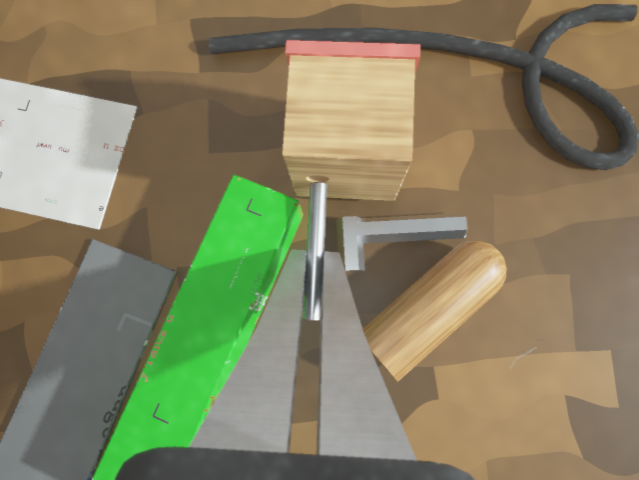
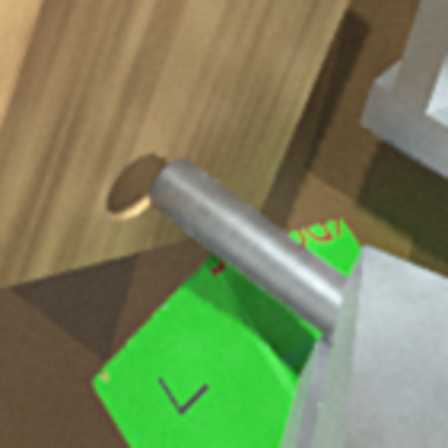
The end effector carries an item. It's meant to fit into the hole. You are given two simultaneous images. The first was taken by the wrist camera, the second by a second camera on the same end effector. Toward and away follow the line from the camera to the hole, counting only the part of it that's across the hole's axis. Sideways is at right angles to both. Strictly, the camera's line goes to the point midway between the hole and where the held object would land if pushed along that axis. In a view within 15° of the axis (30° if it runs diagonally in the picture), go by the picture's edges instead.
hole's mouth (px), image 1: (318, 179)
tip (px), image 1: (318, 183)
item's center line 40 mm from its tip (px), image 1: (312, 300)
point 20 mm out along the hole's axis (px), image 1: (314, 237)
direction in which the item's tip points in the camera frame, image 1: [0.05, -1.00, 0.08]
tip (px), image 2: (168, 182)
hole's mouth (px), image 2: (137, 186)
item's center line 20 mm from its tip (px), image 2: (314, 291)
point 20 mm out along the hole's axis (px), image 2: (272, 303)
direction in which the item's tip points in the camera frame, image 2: [-0.77, -0.55, 0.33]
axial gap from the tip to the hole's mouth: 0.4 mm
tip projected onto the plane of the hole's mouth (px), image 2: (165, 179)
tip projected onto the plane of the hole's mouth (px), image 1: (318, 182)
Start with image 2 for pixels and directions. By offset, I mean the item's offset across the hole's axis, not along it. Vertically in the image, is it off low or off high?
High
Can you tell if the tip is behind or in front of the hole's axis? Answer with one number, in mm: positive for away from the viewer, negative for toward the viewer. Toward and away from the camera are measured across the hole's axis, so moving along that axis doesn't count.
3.2
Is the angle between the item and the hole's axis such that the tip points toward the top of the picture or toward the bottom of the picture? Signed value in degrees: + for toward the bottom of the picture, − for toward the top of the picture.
3.3
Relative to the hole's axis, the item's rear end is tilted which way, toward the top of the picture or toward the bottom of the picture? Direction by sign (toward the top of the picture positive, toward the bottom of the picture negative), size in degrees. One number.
3.3
